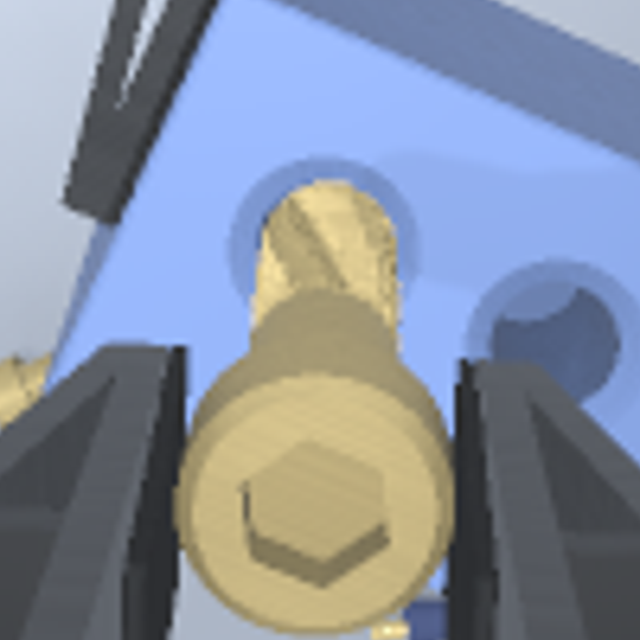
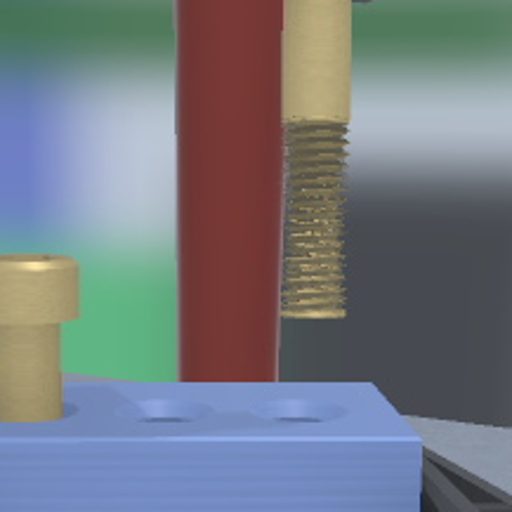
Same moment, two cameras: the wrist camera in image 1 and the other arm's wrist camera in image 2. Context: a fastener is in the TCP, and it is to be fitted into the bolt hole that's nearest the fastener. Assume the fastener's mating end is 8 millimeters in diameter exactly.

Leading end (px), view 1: [329, 245]
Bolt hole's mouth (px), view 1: [324, 251]
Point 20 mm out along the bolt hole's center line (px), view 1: [328, 324]
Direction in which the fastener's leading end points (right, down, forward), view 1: [-0.07, -0.25, 0.97]
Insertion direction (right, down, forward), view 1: [-0.10, -0.18, 0.98]
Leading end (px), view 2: [312, 316]
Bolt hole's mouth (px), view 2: [299, 410]
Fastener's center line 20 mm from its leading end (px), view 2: [315, 140]
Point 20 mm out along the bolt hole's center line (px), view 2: [303, 243]
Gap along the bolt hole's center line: 11.8 mm
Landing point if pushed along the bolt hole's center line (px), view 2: [310, 415]
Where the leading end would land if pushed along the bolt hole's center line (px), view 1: [327, 206]

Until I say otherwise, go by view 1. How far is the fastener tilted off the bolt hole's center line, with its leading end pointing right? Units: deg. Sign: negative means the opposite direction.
1.6

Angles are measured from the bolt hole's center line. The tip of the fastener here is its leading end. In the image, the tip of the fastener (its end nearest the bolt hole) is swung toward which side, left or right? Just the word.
right

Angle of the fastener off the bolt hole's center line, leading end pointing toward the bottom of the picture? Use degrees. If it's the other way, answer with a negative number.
-3.8
